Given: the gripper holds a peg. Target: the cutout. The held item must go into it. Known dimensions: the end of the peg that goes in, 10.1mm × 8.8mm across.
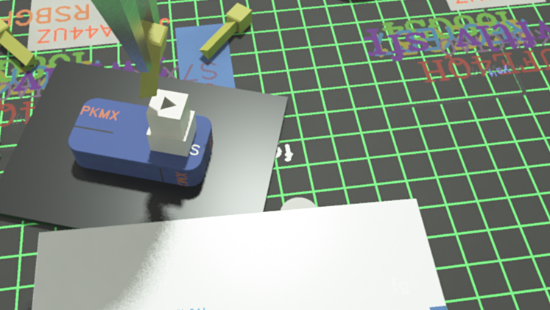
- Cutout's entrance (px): [167, 103]
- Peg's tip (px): [146, 93]
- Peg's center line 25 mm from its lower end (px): [148, 66]
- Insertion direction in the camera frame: [0.00, 0.52, 0.85]
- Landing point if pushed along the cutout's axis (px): [149, 103]

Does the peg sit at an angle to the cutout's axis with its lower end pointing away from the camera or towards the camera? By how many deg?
4.4° away

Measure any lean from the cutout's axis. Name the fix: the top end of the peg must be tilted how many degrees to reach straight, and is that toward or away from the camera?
4.4 degrees away from the camera

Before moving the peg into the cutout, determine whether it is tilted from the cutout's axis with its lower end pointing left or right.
Left

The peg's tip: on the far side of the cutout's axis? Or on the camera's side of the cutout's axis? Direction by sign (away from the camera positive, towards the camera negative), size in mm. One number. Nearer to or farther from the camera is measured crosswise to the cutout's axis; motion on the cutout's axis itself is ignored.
2.8

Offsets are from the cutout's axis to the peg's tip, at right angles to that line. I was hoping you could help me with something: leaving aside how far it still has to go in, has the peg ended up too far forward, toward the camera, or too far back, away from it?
back
